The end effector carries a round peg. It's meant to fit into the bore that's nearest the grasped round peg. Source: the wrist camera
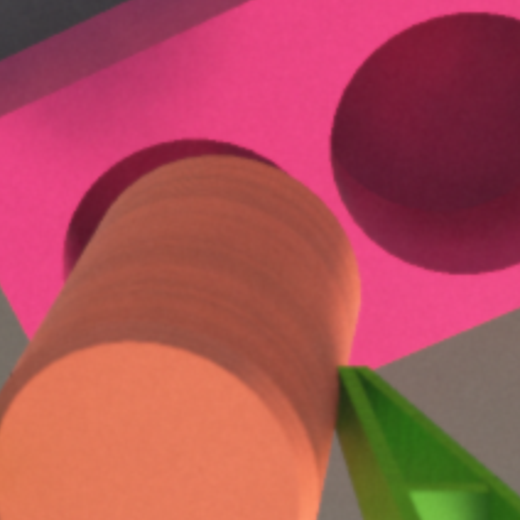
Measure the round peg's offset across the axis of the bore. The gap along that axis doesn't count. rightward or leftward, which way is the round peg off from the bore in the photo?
rightward
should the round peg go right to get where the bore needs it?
no
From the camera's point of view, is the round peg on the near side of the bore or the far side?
The near side.
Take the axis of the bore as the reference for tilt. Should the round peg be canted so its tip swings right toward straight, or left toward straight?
Left
